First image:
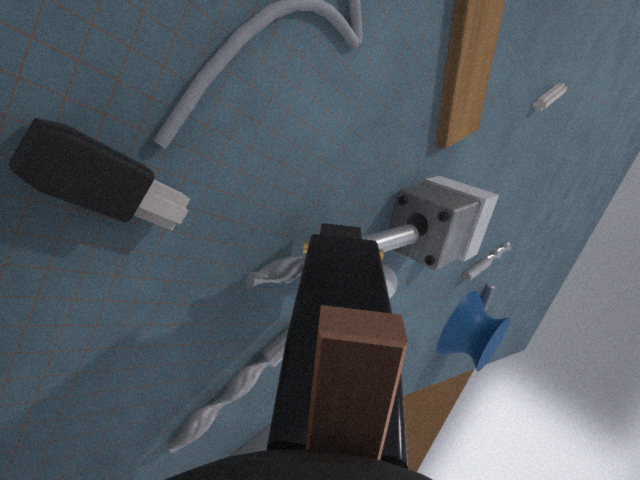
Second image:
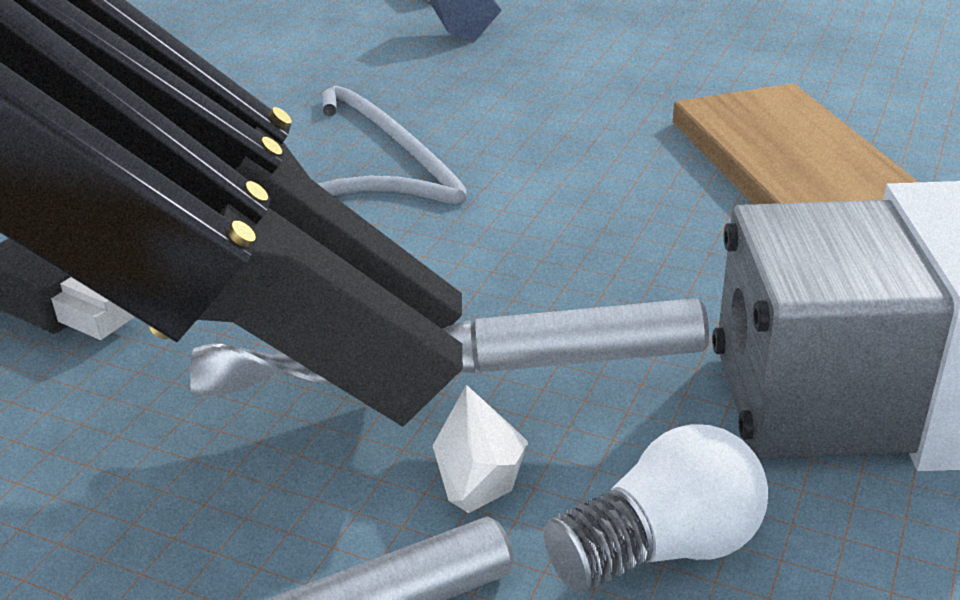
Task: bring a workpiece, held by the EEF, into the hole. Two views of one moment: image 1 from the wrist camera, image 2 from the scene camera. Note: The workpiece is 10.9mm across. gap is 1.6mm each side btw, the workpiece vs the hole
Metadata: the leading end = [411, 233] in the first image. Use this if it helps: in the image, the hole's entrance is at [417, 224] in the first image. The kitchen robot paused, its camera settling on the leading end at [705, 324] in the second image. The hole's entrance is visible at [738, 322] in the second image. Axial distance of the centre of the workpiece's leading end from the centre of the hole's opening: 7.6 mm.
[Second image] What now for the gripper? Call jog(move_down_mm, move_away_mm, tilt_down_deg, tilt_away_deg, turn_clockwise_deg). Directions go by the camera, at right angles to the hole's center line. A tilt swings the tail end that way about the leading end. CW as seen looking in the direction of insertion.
jog(-0.2, 3.6, -3, -3, 0)
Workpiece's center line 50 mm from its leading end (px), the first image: [348, 251]
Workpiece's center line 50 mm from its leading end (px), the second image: [458, 347]
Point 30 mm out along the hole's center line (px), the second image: [592, 327]
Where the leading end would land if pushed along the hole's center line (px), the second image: [743, 323]
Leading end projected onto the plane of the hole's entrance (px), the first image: [418, 230]
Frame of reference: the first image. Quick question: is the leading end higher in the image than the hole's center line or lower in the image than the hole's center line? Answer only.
Lower
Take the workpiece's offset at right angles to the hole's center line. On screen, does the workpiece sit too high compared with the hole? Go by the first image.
No
